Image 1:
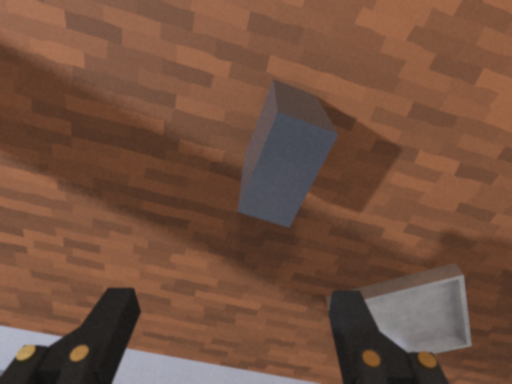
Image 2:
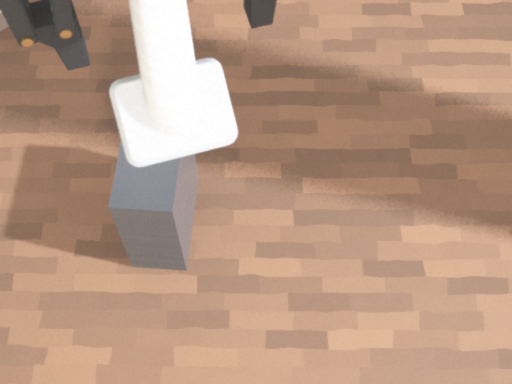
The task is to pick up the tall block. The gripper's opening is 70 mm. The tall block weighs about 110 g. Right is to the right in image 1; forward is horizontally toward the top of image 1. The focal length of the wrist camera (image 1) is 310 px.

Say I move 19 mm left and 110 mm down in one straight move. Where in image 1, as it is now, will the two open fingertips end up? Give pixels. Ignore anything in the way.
[167, 167] and [271, 167]

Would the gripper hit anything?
Yes

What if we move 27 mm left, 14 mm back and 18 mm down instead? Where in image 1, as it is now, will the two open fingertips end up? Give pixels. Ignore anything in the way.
[96, 287] and [255, 289]

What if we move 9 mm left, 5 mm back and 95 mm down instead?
[176, 184] and [286, 184]
